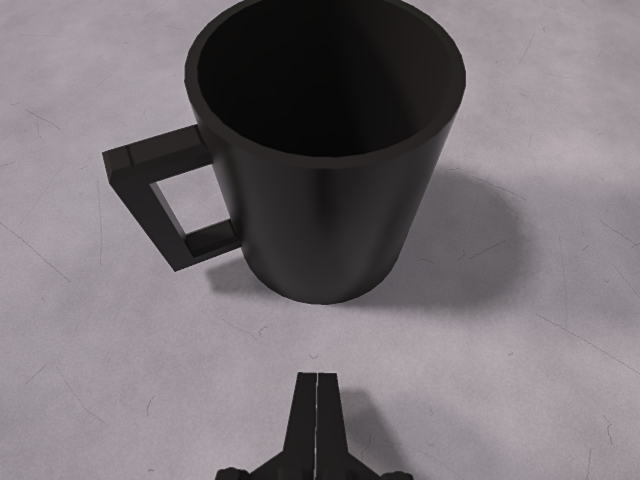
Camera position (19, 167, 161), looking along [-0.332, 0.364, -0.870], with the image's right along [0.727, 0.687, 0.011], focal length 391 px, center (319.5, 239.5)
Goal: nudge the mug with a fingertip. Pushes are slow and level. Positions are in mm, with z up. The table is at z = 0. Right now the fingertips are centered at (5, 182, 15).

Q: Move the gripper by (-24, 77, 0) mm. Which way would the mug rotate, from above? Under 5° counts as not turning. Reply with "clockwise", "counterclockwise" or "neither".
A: counterclockwise
